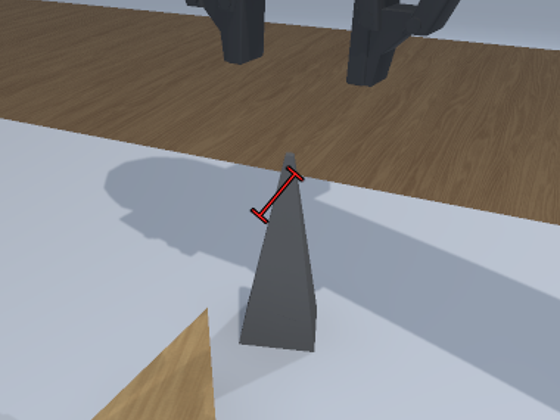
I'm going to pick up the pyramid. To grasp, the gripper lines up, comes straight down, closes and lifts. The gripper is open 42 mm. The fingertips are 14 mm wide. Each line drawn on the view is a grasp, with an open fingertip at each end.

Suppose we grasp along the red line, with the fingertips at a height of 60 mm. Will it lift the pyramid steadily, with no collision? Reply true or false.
true
